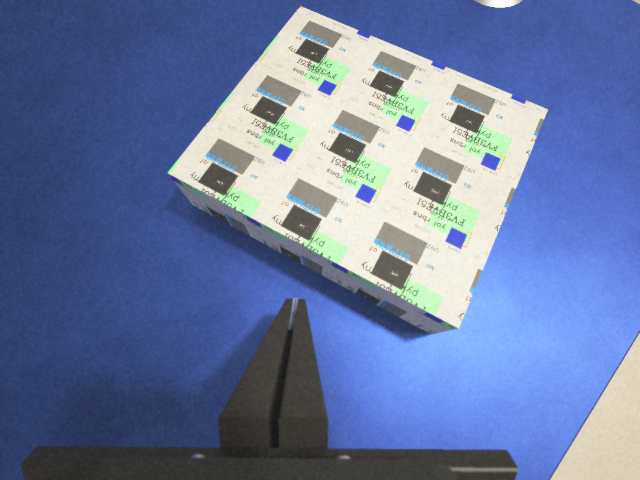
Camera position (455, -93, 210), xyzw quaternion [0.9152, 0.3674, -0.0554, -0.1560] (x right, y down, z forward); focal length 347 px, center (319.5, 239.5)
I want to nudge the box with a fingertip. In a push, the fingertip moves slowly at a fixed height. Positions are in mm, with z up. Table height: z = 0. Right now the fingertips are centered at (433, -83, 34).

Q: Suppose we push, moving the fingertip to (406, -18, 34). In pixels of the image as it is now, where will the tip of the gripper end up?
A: (344, 194)

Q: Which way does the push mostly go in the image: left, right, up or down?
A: up

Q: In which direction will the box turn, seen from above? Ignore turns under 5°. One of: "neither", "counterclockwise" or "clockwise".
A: neither

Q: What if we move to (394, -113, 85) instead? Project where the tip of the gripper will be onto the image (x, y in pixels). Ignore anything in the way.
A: (156, 278)

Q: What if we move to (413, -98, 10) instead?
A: (255, 312)

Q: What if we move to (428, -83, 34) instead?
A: (289, 304)
